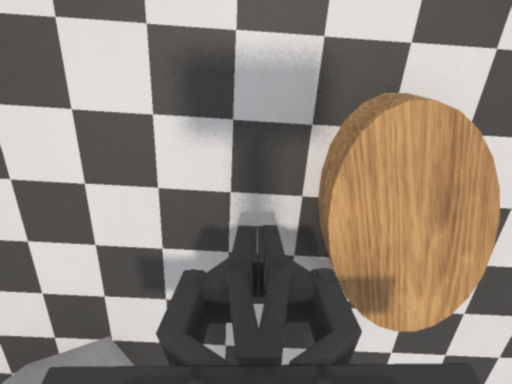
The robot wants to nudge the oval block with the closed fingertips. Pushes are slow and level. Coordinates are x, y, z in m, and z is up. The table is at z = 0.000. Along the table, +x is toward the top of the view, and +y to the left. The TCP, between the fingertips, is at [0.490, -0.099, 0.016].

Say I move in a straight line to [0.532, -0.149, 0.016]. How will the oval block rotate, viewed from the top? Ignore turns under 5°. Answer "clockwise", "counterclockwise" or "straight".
clockwise
